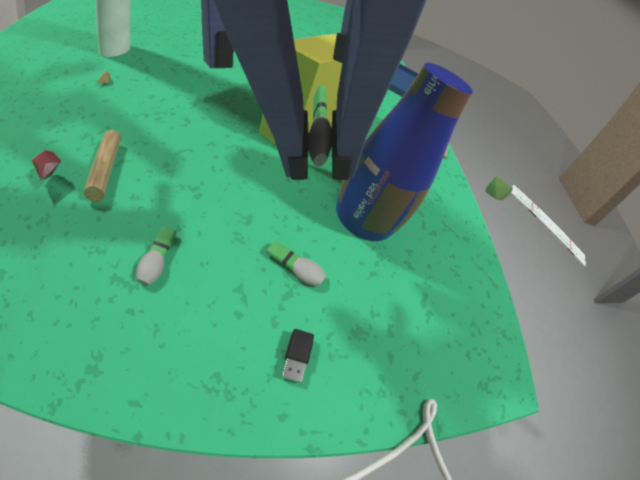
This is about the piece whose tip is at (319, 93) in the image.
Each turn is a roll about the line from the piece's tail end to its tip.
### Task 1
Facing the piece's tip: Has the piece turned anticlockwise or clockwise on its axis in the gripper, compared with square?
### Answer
anticlockwise
